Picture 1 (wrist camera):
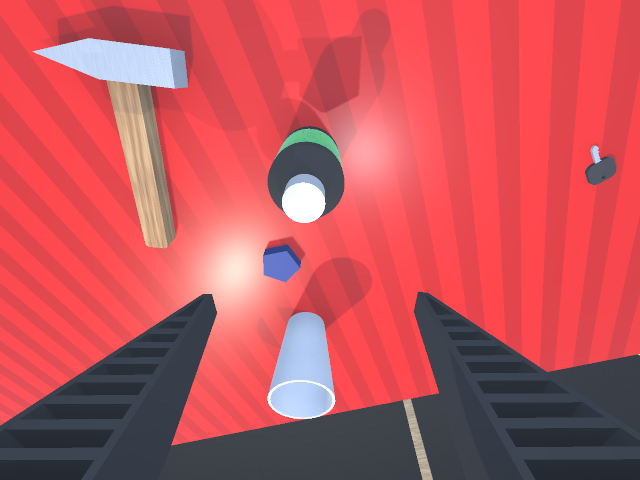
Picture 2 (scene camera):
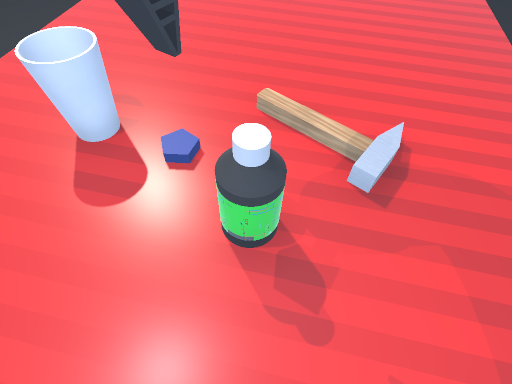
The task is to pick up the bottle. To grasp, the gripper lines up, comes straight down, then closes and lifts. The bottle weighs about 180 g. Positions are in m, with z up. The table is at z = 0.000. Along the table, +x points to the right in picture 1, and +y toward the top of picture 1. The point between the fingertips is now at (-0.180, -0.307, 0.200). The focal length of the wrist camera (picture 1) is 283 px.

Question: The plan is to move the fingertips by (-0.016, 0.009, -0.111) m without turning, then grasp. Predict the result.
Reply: It's held firmly, and lifts cleanly.

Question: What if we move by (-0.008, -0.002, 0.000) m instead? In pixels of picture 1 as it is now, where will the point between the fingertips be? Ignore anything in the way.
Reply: (295, 305)

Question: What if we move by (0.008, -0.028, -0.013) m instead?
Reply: (331, 327)

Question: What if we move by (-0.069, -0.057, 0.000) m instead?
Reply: (181, 384)

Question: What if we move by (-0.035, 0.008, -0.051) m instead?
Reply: (253, 227)

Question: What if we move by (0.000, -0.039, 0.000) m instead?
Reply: (315, 363)

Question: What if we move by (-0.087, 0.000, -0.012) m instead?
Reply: (122, 284)

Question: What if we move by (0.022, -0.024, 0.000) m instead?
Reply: (362, 341)

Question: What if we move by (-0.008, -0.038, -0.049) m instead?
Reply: (304, 292)
